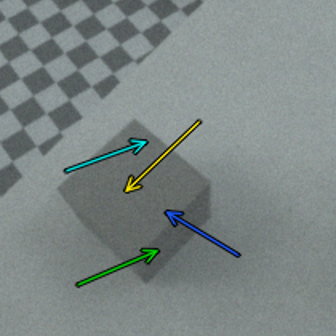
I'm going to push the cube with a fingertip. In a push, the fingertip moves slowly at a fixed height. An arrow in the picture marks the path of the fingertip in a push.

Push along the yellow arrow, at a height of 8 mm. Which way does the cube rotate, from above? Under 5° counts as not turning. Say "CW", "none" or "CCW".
CCW
